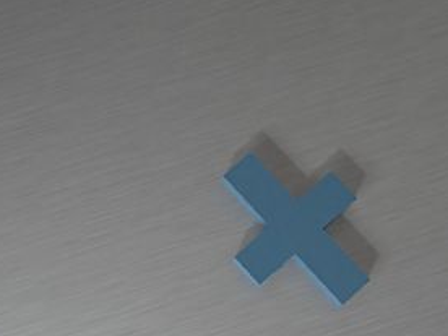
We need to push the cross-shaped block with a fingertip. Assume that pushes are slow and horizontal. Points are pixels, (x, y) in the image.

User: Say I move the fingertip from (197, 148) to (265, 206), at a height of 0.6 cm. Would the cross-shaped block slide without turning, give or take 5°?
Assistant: Yes.
